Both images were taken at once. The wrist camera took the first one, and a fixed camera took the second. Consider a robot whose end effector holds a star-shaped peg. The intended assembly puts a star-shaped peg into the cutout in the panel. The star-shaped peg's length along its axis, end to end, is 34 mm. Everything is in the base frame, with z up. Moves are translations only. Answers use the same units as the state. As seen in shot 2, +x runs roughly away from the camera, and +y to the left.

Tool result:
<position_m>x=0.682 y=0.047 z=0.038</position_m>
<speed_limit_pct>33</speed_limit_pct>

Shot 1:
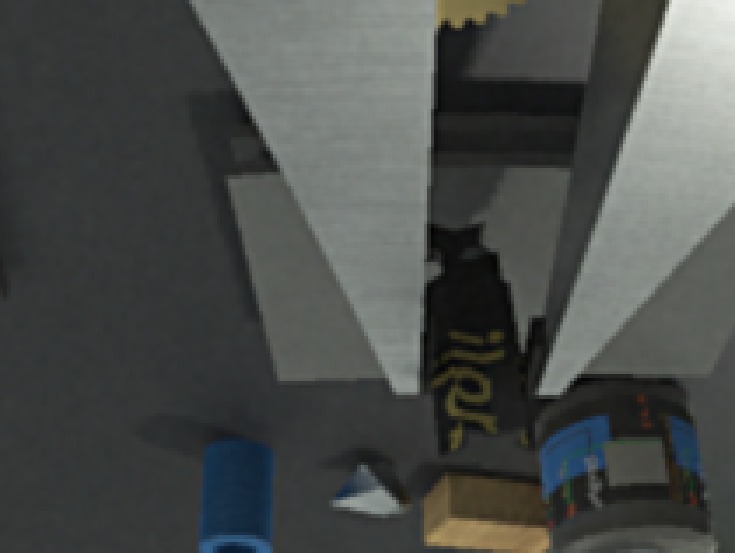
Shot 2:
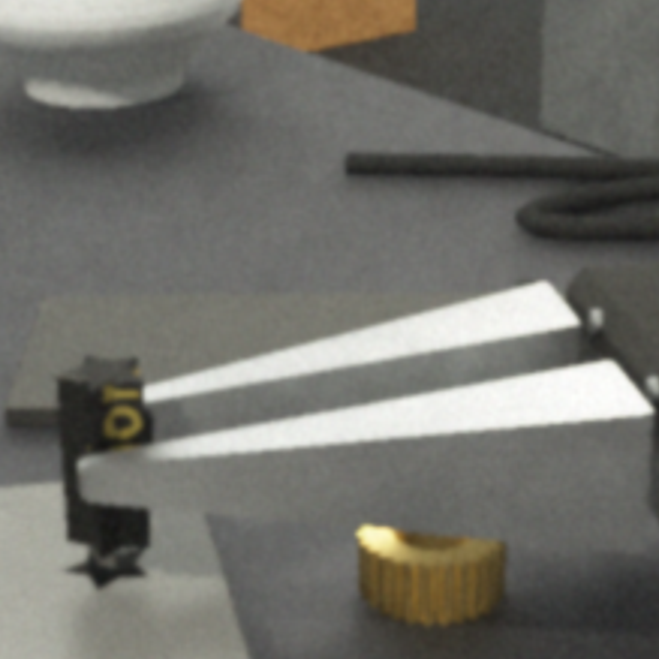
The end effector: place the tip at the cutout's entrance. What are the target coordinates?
x=0.684 y=0.048 z=0.032
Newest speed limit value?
33%
